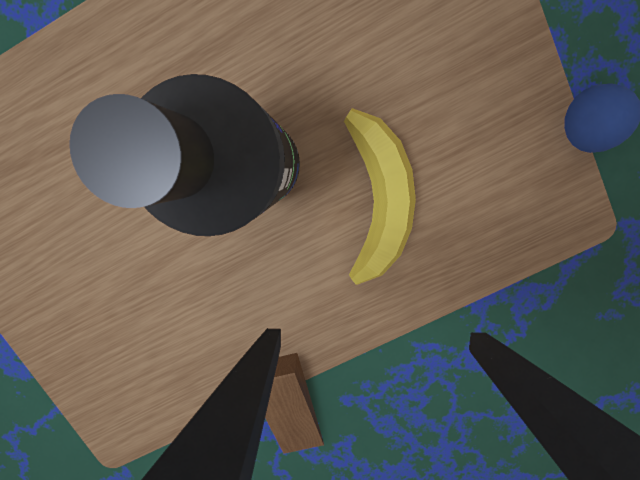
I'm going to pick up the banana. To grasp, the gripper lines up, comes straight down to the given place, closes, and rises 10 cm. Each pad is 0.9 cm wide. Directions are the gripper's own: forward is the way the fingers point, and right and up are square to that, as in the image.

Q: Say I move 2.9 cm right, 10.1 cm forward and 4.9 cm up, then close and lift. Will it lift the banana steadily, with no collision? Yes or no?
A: No

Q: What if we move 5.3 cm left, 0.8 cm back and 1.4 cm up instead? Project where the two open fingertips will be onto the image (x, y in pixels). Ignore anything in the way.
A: [145, 312] and [348, 316]

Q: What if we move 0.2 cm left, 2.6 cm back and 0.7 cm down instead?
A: [265, 388] and [491, 393]

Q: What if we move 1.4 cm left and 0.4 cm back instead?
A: [246, 340] and [440, 344]

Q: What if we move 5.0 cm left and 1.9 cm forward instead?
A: [182, 316] and [349, 319]
